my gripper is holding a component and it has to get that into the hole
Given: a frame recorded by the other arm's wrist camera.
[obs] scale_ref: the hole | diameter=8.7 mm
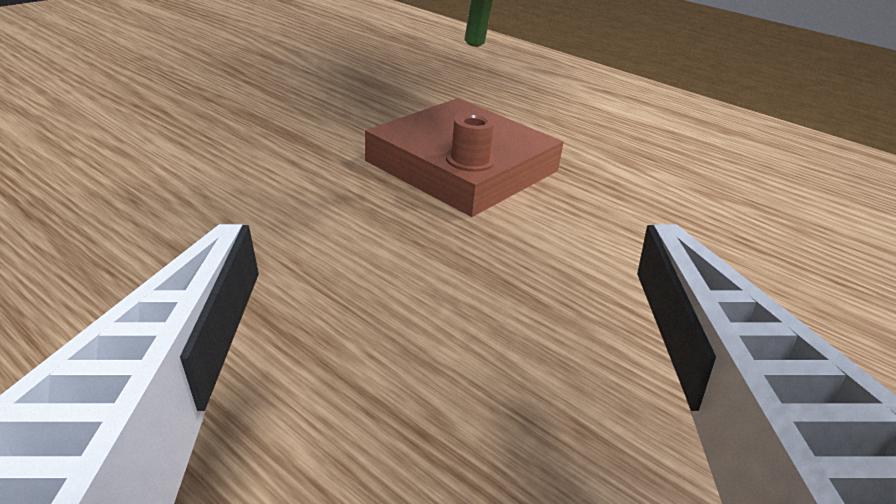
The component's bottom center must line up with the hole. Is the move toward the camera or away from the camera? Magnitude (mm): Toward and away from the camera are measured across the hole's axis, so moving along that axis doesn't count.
toward, 7.3 mm
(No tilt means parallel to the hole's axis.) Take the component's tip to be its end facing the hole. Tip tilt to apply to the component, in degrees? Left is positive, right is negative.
-5°
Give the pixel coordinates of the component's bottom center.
[473, 44]
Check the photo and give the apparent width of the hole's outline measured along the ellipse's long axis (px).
22 px
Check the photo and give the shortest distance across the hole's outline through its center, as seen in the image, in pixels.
9 px
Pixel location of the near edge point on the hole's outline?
[474, 124]
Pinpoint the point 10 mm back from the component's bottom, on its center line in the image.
[478, 18]
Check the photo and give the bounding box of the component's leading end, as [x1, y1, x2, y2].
[467, 41, 480, 46]
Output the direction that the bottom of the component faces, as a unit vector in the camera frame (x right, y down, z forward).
[-0.16, 0.80, 0.58]
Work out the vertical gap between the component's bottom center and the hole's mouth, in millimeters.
27.9 mm
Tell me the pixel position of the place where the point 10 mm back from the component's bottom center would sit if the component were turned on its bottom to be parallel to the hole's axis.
[476, 17]
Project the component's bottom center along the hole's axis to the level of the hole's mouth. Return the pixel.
[467, 112]
